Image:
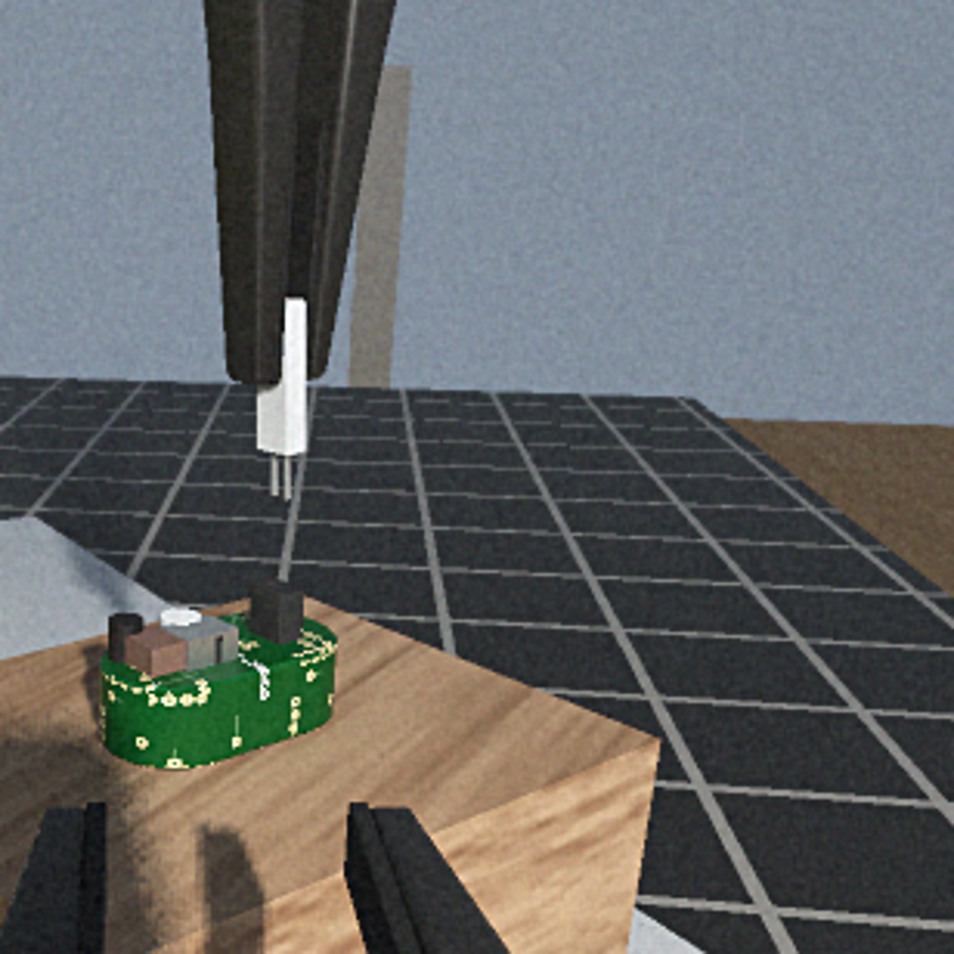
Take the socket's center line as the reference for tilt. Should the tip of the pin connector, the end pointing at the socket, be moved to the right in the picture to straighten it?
No
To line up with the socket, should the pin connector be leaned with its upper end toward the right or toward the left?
Its upper end should be leaned toward the right.
